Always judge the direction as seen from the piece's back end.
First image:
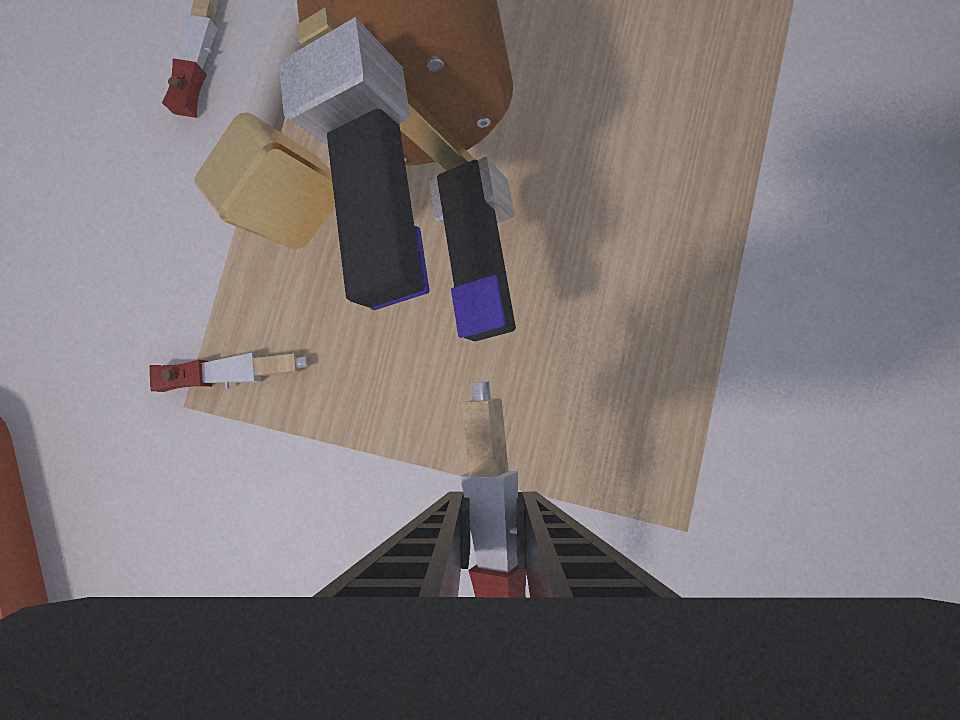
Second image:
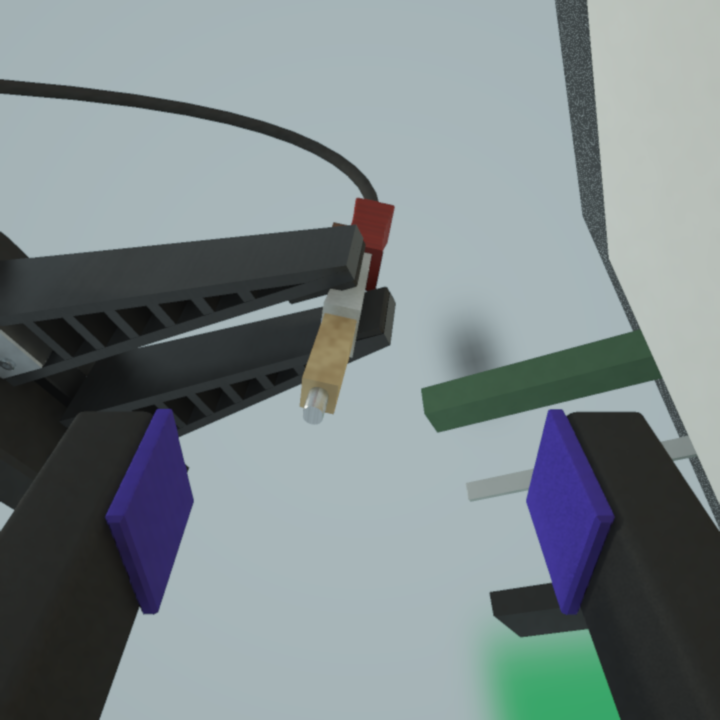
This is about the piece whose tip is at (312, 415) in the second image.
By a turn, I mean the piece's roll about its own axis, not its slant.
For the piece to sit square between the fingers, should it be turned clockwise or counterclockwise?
Clockwise
